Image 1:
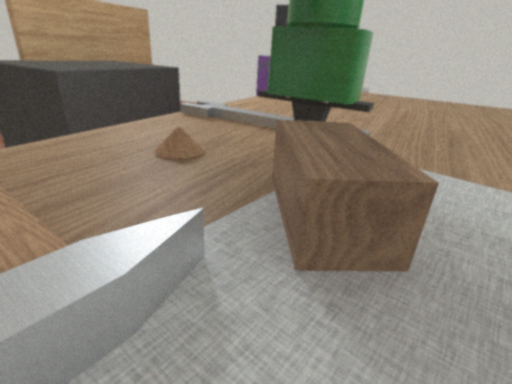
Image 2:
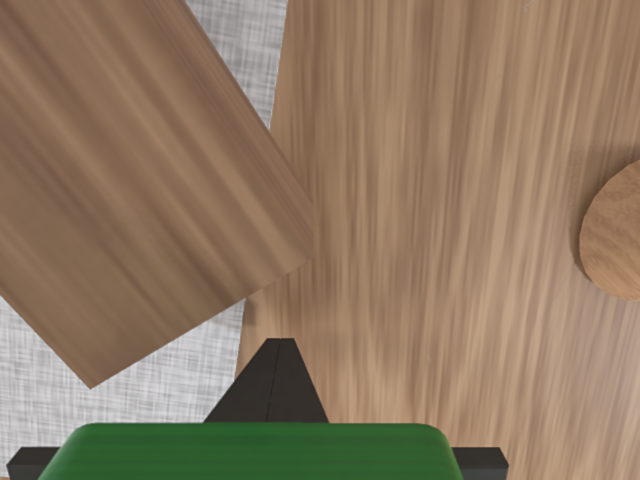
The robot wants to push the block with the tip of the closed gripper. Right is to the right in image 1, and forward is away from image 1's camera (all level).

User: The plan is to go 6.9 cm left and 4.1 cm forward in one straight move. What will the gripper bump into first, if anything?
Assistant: Nothing
